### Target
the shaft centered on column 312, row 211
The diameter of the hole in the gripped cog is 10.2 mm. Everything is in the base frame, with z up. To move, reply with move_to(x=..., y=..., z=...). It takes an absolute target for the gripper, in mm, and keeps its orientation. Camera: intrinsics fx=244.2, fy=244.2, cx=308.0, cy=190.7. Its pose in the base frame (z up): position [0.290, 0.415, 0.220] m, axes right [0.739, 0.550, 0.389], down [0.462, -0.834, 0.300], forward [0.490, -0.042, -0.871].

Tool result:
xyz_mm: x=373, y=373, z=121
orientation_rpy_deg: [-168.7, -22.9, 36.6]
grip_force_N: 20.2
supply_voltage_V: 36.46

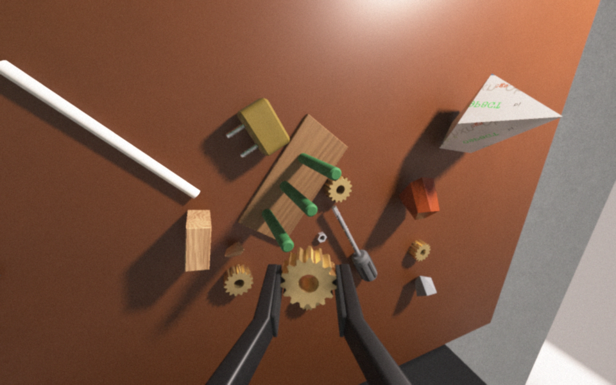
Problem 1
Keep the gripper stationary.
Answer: move_to(x=373, y=373, z=121)

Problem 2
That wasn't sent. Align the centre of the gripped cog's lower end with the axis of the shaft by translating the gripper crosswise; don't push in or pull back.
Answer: move_to(x=385, y=395, z=121)
